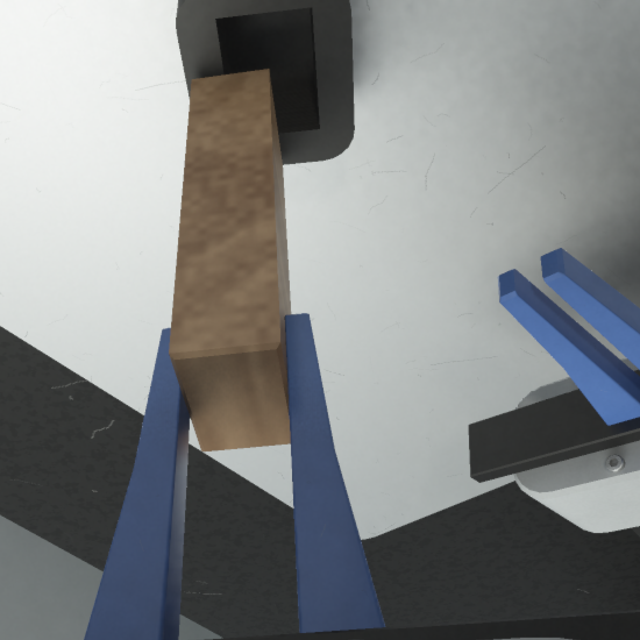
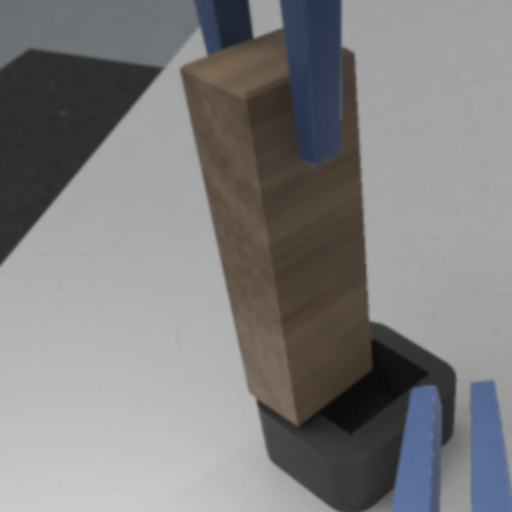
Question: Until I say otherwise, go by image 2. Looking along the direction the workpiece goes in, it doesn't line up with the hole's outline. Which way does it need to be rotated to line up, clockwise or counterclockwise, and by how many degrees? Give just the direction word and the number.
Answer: clockwise 2
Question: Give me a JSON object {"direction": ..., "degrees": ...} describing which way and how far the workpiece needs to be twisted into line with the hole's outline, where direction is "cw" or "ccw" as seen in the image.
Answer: {"direction": "cw", "degrees": 2}
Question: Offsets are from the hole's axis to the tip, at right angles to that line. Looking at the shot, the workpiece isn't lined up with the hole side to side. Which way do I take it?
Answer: Right
